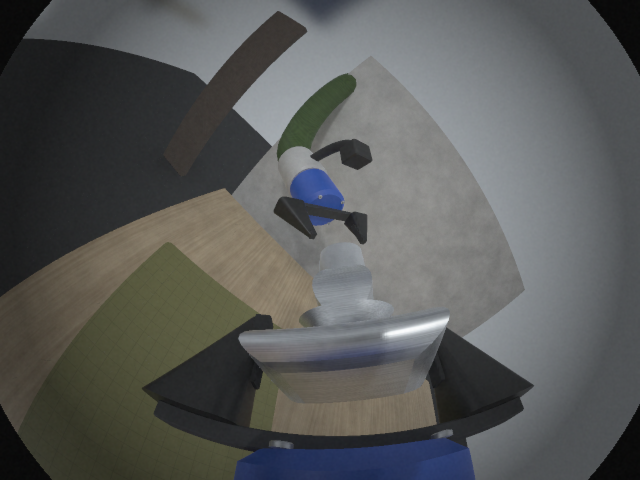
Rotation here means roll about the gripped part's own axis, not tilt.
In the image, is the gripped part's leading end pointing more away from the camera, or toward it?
Away

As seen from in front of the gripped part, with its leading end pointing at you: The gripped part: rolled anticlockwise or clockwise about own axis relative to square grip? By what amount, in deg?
Clockwise, 13°
